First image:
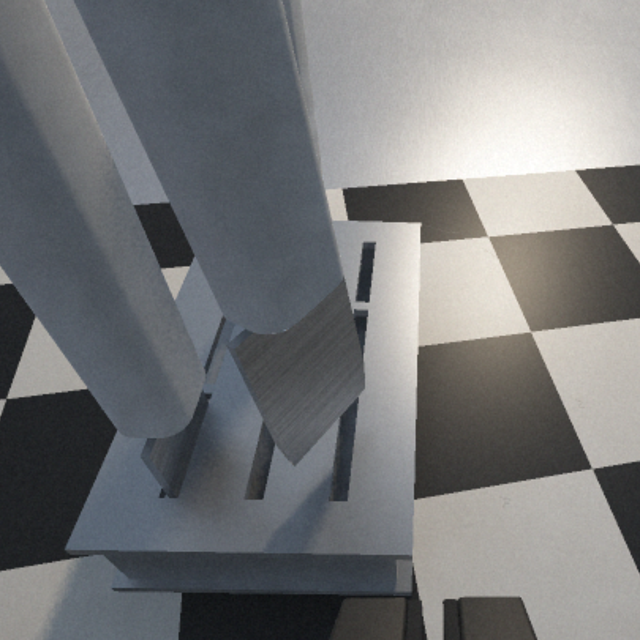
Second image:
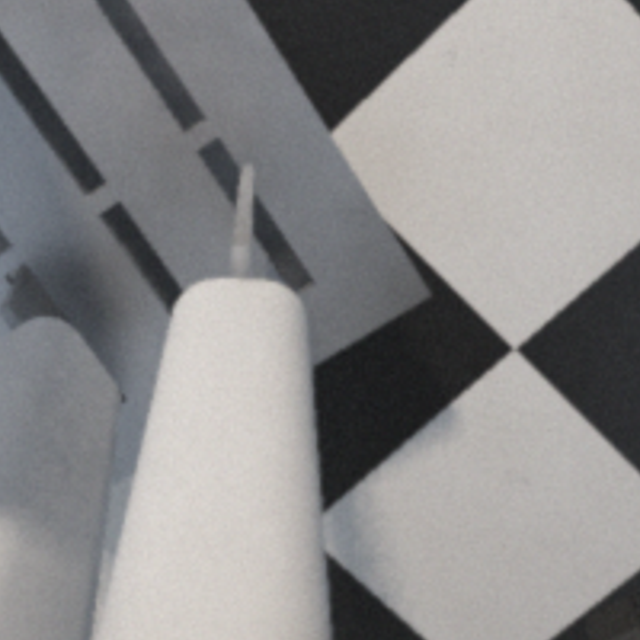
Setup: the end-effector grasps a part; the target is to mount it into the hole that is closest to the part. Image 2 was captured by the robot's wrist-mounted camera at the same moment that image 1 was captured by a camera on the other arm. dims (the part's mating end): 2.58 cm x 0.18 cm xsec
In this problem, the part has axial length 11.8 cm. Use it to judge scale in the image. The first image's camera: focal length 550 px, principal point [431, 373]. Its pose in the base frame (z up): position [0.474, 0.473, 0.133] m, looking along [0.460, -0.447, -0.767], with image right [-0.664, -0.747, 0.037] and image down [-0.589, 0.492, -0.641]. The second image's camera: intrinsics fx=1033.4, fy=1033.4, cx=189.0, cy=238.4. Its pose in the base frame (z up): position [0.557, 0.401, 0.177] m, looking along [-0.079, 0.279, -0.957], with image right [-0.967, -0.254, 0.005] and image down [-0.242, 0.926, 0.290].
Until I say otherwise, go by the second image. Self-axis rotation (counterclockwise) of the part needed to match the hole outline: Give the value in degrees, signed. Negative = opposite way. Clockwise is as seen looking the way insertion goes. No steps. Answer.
33

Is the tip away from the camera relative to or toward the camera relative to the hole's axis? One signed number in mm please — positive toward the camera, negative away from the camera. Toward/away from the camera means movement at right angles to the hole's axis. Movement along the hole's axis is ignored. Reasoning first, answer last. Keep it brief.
The second image: tip at [247, 244], hole at [257, 219]
The first image: tip at [330, 424], hole at [344, 445]
Let g be the gap along the axis, d the offset away from the second image's camera, and s the offset to the right in the second image
s ≈ -2.2 mm
In the second image it looks 3.2 mm out along the axis: 0.28 g + 0.96 d + 0.02 s = 3.2
In the first image it looks 5.0 mm out along the axis: 0.54 g - 0.7 d - 0.46 s = 5.0
Solving: g = 8.5 mm, d = 0.9 mm
=> -0.9

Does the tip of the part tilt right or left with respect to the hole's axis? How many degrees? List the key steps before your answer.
Tip at [247, 244]
50 mm back along its center line: [235, 413]
If it were straight, that would be at [277, 393]
The difference has a component of 45.5 px left
At about 10.03 px/mm, that's 45.5 / 10.03 = 4.5 mm
Its rear end leans asin(4.5 / 50) = 5° that way, so its tip points right
=> Right, 5°

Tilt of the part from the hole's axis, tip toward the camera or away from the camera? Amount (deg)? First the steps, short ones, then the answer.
Tip at [247, 244]
50 mm back along its center line: [235, 413]
If it were straight, that would be at [277, 393]
The difference has a component of 11.6 px away from the camera
At about 9.14 px/mm, that's 11.6 / 9.14 = 1.3 mm
Its rear end leans asin(1.3 / 50) = 1° that way, so its tip points toward the camera
=> Toward, 1°

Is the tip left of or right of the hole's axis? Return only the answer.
Left

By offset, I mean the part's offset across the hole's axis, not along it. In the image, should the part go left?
No

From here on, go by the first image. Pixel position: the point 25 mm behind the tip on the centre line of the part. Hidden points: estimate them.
[303, 346]

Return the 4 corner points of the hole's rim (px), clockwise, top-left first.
[342, 396], [359, 397], [347, 501], [328, 501]

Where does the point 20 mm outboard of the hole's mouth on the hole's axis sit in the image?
[336, 391]

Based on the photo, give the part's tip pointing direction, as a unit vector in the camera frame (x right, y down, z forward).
[0.06, 0.65, 0.76]

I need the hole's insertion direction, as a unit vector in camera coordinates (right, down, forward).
[-0.04, 0.64, 0.77]

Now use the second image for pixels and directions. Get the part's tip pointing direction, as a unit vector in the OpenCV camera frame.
[0.08, -0.33, 0.94]

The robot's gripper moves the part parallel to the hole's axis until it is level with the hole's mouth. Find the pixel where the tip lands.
[244, 228]

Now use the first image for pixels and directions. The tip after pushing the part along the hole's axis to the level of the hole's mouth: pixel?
[334, 445]
